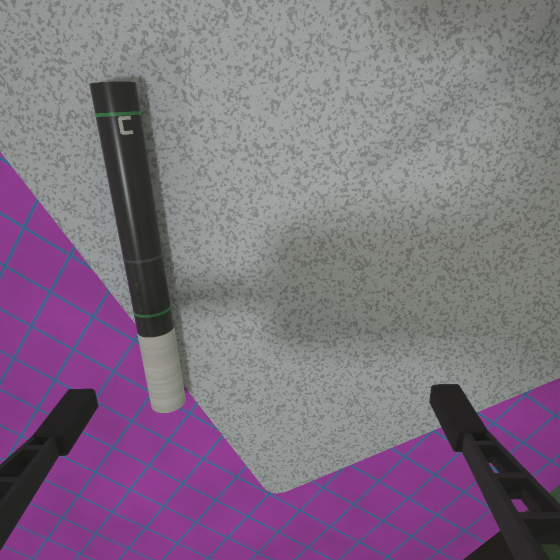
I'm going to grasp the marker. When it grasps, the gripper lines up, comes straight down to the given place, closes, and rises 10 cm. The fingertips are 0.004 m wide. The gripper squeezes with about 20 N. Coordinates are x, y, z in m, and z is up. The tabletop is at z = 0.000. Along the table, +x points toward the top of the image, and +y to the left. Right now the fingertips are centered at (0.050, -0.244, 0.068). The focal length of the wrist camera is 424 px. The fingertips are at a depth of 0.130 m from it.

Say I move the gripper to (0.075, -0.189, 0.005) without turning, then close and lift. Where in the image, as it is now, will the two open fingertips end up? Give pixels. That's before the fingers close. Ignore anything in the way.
(20, 255) and (259, 250)

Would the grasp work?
Yes
